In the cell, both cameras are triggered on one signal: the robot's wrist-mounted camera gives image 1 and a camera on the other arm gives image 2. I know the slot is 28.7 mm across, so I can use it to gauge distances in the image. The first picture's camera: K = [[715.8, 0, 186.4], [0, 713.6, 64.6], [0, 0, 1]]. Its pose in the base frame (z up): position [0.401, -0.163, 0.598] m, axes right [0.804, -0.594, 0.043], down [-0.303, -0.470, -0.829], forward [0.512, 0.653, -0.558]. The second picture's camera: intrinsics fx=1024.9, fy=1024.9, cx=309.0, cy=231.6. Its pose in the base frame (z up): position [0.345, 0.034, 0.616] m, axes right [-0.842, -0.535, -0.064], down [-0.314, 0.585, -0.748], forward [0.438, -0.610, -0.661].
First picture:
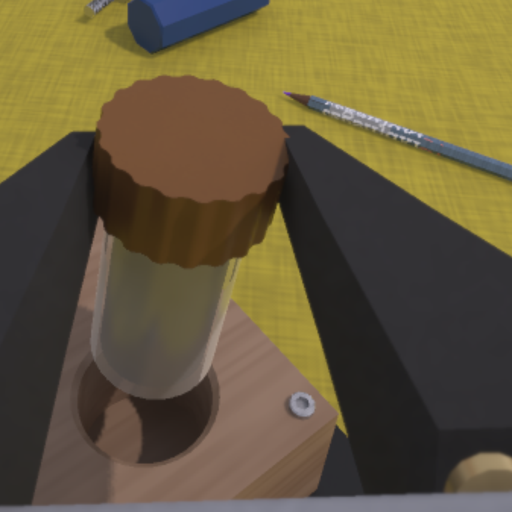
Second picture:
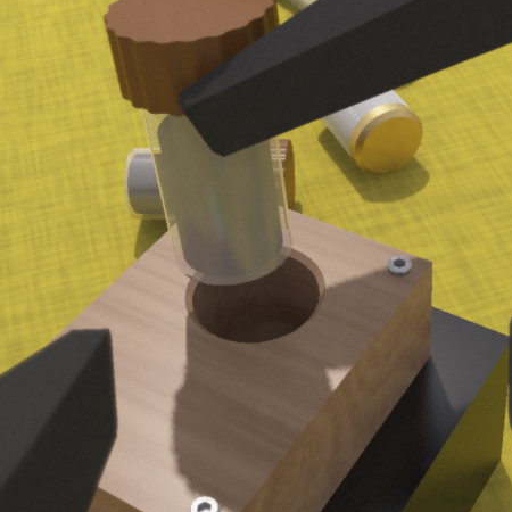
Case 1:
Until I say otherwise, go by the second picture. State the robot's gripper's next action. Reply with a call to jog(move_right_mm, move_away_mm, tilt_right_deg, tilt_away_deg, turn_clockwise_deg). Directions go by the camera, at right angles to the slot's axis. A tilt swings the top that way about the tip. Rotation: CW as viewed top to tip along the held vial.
jog(3.3, -0.4, 1, -6, 0)
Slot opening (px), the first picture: x=145, y=391
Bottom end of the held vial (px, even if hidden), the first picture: x=152, y=343
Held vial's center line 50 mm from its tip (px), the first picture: x=188, y=163
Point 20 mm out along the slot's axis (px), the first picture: x=146, y=332
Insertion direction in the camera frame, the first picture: [-0.04, 0.83, 0.56]
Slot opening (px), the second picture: x=255, y=290
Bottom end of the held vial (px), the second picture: x=234, y=251
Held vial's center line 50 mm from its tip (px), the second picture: x=195, y=38
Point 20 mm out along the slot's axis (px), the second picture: x=245, y=223
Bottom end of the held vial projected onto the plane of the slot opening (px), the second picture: x=240, y=291
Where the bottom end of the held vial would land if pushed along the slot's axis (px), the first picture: x=151, y=378
